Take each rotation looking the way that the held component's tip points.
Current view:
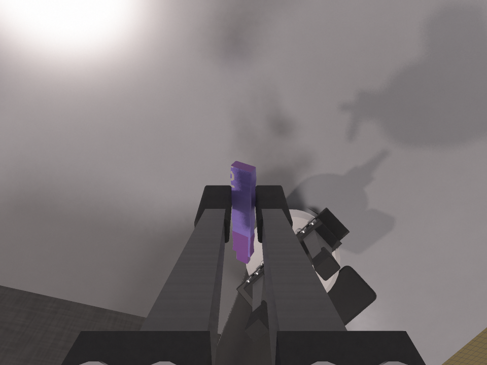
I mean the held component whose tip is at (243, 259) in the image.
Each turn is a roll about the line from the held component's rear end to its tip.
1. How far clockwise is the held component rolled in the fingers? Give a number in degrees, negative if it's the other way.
30
